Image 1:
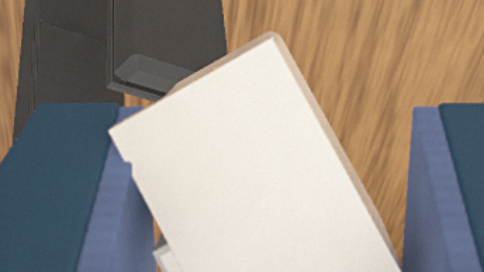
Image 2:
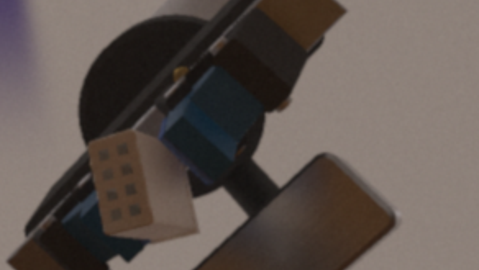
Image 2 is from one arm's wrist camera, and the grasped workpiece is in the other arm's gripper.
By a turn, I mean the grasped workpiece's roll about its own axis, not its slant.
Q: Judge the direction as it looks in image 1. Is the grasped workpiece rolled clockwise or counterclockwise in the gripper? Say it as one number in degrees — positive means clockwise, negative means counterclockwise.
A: -29
